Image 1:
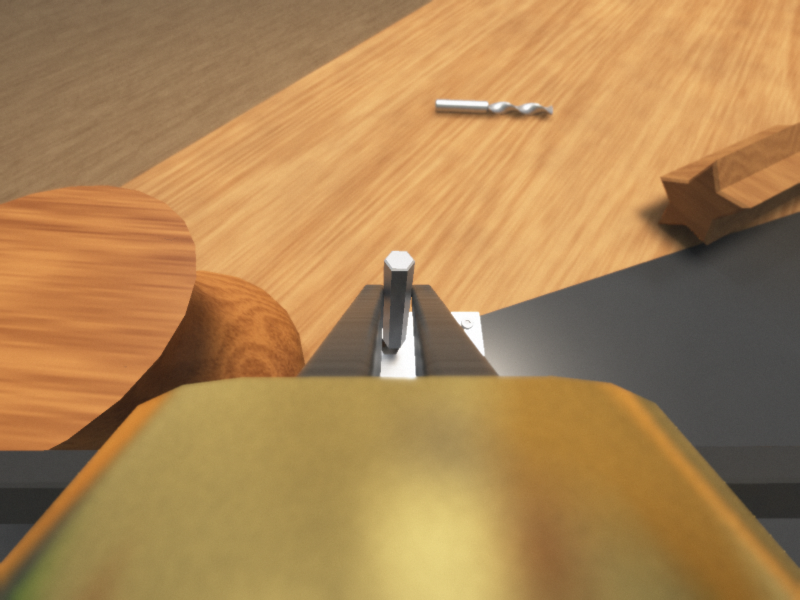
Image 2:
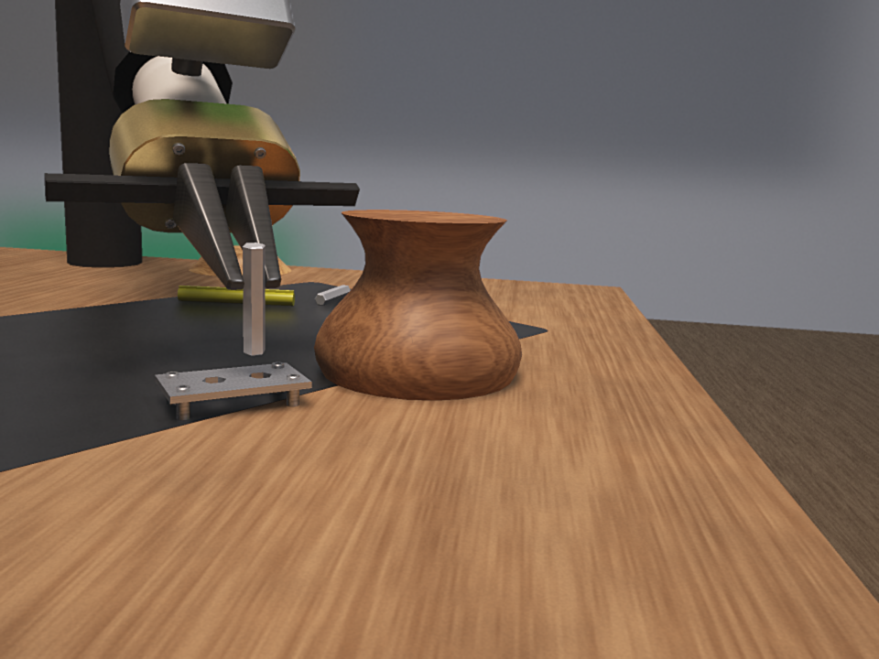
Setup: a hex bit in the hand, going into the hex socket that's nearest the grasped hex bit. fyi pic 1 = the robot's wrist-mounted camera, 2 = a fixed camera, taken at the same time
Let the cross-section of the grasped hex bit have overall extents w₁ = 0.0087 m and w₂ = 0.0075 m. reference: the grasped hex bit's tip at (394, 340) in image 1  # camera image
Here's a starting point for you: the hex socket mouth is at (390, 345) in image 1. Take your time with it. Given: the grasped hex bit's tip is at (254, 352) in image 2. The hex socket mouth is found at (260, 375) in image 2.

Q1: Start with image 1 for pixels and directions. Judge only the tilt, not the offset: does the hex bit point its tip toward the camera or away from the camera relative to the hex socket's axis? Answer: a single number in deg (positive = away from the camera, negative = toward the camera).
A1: -7

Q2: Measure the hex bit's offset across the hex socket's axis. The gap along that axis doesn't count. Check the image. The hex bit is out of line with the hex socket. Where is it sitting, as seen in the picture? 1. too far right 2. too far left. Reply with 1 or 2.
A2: 1

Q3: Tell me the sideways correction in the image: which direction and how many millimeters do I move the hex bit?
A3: Left, 1.7 mm

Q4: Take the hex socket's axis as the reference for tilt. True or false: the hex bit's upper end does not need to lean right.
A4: true

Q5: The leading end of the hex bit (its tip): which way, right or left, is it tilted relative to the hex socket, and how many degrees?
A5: Left, 3°

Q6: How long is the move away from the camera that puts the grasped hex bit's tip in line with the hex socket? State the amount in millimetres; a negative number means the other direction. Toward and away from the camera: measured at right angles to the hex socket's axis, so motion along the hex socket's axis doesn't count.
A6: 2.0

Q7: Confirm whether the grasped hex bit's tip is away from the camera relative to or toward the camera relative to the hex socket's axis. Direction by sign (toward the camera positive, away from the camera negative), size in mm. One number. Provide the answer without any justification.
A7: 2.0
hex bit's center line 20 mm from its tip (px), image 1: (396, 308)
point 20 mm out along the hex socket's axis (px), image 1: (389, 322)
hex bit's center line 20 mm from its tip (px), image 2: (254, 303)
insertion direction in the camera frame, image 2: [-0.05, 0.98, 0.20]
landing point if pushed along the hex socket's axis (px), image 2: (254, 374)
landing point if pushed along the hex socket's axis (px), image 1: (394, 349)

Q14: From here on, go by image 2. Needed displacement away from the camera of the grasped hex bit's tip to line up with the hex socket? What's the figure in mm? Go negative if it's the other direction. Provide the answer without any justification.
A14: -1.3

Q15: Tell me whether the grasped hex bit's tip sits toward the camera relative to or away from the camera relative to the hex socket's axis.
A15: away
